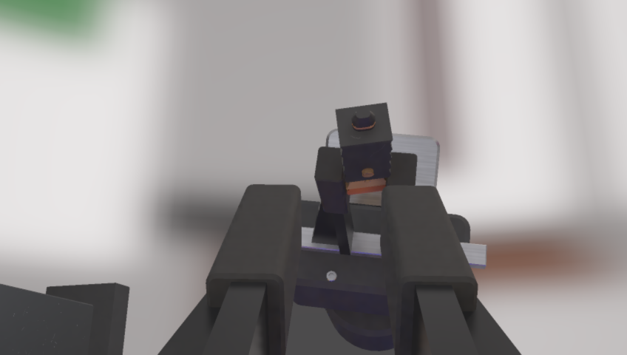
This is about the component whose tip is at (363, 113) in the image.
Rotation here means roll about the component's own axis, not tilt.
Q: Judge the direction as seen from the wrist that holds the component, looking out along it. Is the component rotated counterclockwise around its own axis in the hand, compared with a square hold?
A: no
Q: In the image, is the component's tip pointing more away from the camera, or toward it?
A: toward
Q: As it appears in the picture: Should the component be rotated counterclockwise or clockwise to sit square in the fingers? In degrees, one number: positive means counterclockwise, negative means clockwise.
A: -13
